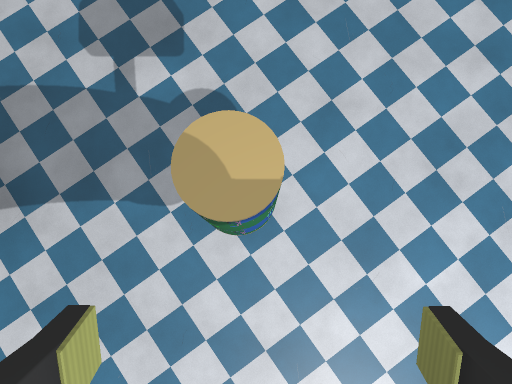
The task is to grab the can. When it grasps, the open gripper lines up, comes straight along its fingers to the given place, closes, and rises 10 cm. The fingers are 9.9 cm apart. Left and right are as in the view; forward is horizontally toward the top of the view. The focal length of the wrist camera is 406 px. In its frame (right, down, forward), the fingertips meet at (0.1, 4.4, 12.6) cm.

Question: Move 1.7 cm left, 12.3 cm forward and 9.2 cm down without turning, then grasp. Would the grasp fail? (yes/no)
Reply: yes

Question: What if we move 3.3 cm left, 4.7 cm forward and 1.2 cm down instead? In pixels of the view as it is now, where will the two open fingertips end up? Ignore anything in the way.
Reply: (27, 192) and (303, 192)

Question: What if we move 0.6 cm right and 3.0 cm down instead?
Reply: (143, 320) and (403, 321)

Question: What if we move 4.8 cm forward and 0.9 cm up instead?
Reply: (97, 176) and (418, 177)

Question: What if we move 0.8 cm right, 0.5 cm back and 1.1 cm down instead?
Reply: (133, 344) and (430, 345)
